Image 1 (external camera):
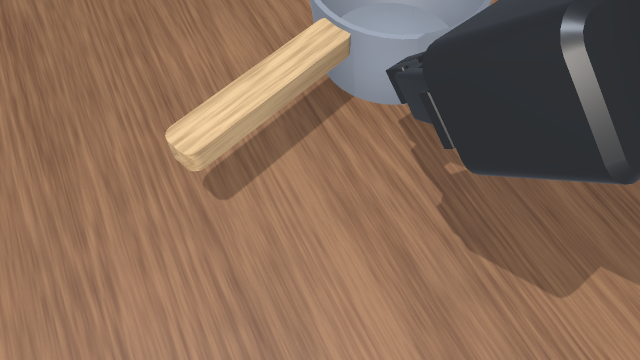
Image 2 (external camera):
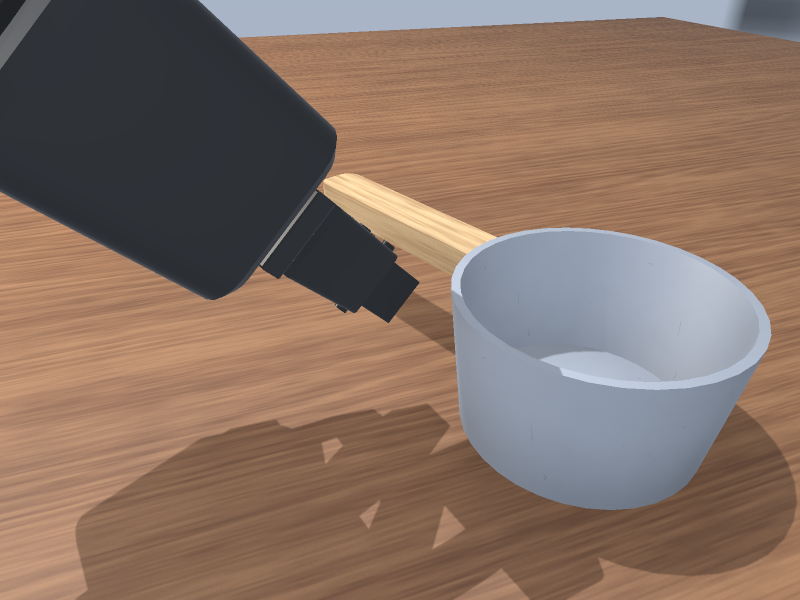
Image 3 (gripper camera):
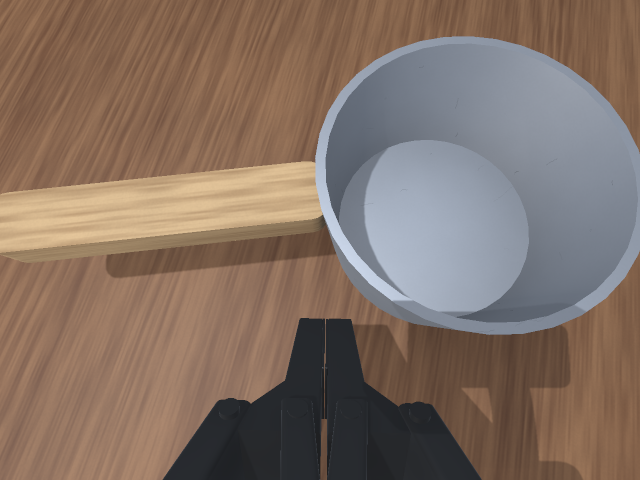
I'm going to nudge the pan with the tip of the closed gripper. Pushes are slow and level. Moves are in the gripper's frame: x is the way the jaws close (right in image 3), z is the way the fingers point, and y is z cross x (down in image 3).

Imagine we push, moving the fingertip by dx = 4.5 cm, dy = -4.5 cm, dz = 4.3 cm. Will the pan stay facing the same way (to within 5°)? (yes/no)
yes
